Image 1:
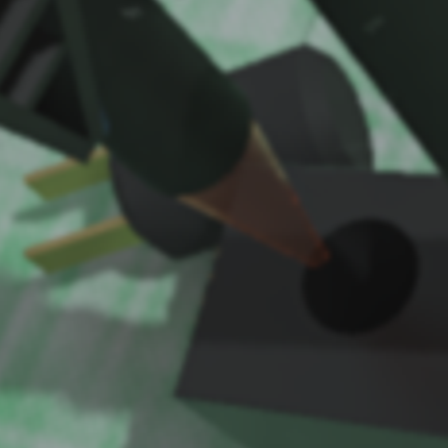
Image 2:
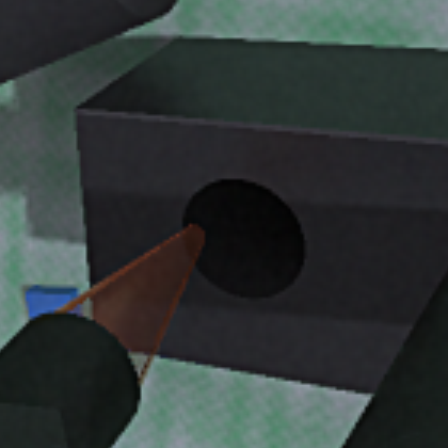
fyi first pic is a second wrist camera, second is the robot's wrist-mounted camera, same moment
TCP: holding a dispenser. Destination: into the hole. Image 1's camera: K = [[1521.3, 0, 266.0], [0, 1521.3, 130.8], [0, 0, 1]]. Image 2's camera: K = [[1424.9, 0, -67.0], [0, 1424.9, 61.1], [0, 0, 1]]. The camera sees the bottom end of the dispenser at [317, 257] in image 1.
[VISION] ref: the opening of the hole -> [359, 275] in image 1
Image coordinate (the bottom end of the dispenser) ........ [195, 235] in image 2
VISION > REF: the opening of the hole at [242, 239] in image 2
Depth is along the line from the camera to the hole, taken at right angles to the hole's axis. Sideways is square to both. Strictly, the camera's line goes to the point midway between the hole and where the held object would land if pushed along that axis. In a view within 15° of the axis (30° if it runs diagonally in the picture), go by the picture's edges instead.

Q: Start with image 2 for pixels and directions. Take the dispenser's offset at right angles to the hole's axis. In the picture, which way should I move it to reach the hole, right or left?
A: right

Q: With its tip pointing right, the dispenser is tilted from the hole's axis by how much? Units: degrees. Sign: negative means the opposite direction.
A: -2

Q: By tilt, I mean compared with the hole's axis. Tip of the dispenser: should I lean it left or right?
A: Right.
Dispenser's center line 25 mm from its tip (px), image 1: [222, 165]
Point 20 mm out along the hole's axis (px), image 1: [286, 199]
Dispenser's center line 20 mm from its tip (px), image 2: [125, 317]
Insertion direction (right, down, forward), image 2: [0.53, -0.28, 0.80]
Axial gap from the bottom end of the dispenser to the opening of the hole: 2.3 mm
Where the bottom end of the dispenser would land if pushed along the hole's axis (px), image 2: [203, 227]
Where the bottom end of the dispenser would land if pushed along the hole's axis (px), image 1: [325, 265]
